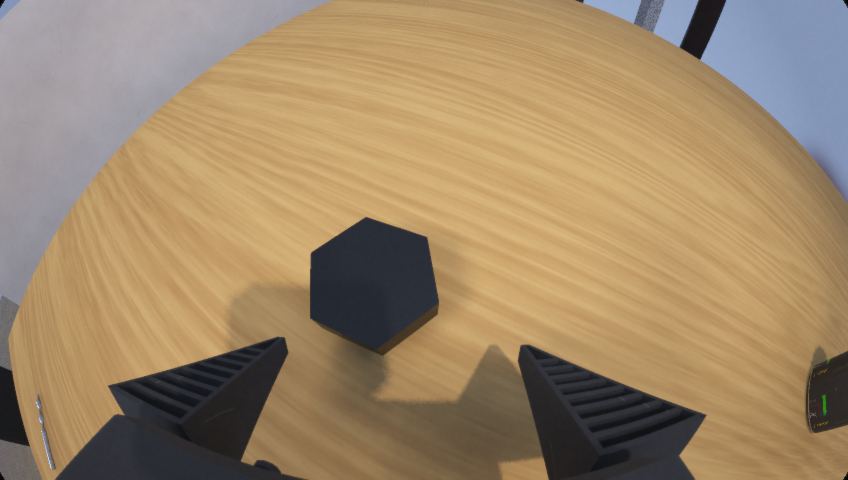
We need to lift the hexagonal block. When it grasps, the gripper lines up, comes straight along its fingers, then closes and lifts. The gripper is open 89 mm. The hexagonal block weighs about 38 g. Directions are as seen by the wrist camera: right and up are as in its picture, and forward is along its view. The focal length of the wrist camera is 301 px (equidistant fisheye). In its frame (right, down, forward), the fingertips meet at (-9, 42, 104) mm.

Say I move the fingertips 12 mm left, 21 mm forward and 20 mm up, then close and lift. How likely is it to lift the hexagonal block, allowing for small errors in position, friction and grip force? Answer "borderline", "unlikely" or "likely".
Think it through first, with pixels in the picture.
Open fingertips: (279, 286) and (479, 292)
Their height above the table: 14 mm
Way in: clear.
The fingers overlap it by 8 mm from their tips.
Width at the pads: 55 mm
Once gripped, the pads press on it about 5° from head-on.
Weight: about 38 g
Center of mass: (373, 284)
The pads can hold that.
Answer: likely
